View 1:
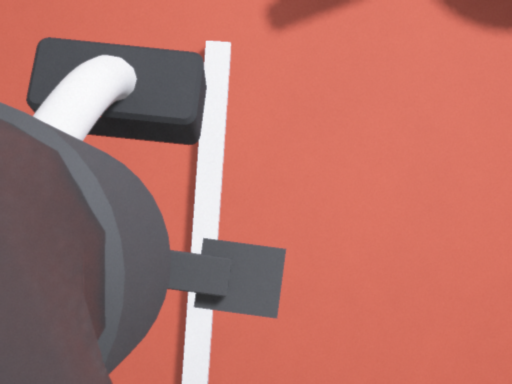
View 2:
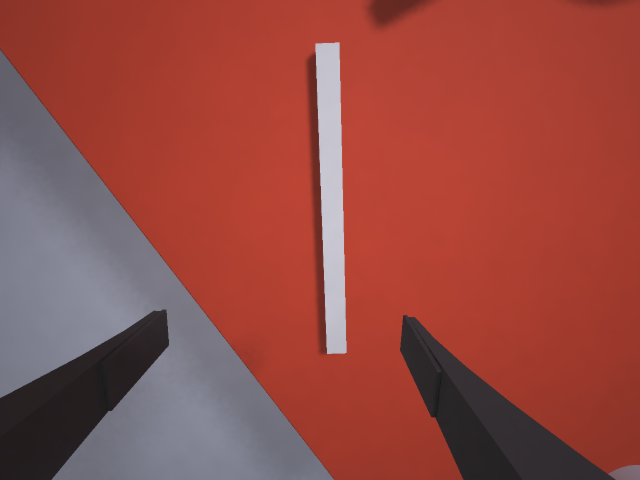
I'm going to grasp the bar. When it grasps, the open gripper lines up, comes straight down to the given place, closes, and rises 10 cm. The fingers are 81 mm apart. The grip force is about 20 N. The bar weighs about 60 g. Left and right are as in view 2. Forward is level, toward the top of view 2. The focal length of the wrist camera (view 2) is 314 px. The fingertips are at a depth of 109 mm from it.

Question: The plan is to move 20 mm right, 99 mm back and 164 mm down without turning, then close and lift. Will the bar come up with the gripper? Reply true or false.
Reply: true
